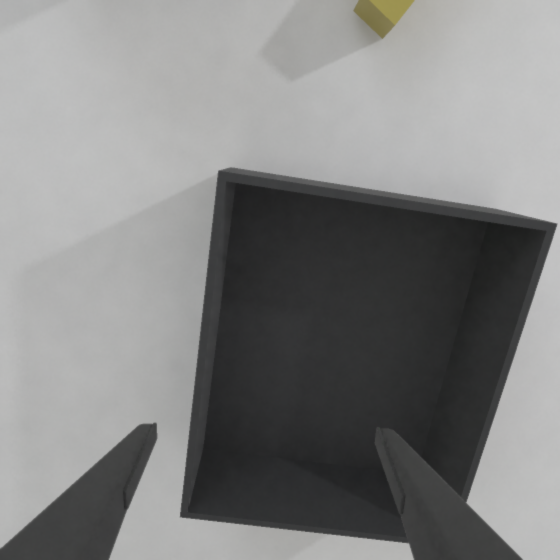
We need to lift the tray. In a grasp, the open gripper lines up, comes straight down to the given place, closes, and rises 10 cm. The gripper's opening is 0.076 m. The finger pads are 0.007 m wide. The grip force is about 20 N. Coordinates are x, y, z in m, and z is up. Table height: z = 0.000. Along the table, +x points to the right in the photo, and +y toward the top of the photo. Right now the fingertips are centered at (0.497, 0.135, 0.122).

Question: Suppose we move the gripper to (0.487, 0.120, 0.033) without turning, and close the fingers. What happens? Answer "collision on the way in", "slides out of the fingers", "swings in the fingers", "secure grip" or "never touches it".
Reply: secure grip

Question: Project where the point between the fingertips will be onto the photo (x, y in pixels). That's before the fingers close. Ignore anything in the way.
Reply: (251, 358)

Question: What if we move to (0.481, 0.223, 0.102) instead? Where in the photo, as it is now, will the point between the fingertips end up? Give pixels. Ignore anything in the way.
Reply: (215, 169)

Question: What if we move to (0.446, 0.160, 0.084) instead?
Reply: (143, 325)

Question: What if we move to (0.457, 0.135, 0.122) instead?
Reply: (149, 433)

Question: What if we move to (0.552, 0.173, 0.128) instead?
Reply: (439, 338)

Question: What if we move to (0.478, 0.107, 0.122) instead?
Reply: (214, 500)

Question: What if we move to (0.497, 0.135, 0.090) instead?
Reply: (268, 386)

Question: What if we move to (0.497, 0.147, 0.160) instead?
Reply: (263, 481)

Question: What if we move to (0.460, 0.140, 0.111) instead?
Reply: (165, 404)
